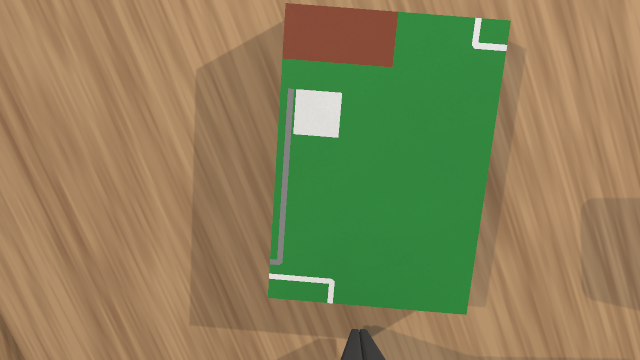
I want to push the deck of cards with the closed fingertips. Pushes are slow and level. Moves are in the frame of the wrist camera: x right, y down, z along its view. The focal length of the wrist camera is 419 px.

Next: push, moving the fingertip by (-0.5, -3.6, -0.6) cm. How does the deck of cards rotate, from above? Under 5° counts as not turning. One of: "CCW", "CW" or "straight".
CW

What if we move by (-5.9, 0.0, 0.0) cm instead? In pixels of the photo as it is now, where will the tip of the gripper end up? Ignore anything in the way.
(190, 346)
